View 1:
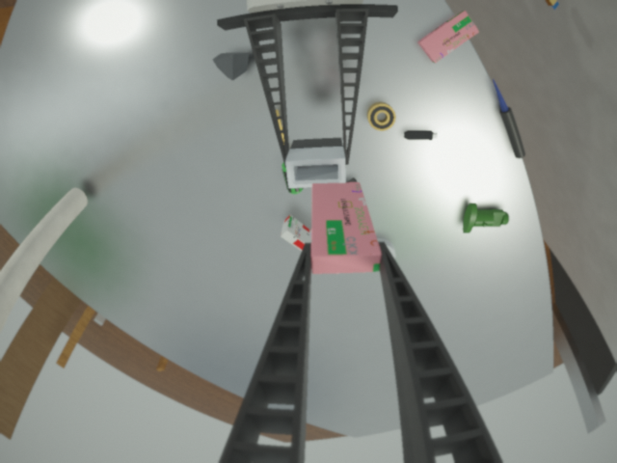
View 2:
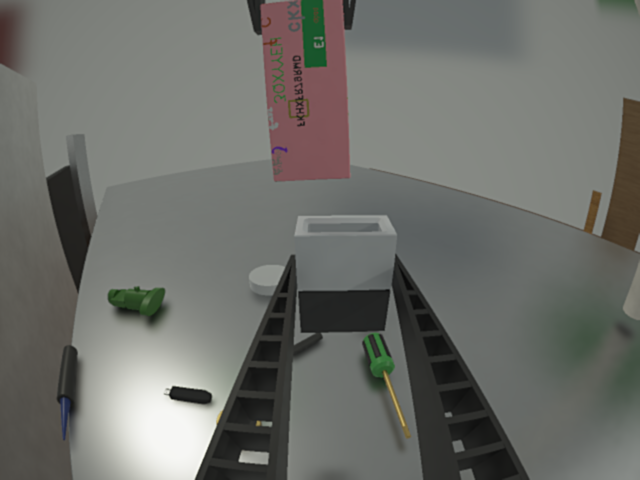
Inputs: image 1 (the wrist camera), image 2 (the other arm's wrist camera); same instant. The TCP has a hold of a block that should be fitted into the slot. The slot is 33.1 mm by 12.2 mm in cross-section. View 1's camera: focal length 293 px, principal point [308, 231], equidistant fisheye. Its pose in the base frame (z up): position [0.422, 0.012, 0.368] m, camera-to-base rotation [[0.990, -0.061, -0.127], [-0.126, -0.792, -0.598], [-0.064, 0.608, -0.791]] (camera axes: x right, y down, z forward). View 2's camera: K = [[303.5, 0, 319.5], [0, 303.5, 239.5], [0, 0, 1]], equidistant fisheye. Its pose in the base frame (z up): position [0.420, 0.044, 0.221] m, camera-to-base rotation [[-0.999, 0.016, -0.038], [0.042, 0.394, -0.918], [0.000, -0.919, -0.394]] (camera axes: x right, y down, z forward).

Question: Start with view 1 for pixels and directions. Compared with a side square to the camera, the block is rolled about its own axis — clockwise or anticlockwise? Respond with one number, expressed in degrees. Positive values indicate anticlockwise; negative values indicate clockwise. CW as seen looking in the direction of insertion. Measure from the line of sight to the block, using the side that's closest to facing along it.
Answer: -8
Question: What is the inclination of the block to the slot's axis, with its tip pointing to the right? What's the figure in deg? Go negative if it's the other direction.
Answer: -2
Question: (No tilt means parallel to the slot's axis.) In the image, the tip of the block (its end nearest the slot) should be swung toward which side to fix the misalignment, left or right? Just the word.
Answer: right
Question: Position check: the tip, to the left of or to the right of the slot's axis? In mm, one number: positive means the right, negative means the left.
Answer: 14
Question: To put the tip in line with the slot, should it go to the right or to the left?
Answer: left
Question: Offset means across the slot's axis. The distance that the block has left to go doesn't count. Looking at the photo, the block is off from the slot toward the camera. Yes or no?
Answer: No
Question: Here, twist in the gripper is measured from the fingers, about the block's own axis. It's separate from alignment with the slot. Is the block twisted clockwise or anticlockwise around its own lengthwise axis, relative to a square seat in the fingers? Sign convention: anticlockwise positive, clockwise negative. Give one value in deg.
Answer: 0
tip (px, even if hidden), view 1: [336, 189]
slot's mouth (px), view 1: [316, 173]
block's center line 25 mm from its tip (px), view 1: [338, 208]
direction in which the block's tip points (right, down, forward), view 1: [0.02, -0.57, 0.82]
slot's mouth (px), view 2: [344, 224]
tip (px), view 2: [312, 177]
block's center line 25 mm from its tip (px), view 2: [308, 119]
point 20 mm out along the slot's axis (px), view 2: [345, 180]
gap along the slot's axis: 21 mm
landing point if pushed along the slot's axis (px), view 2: [313, 221]
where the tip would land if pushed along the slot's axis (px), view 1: [335, 177]
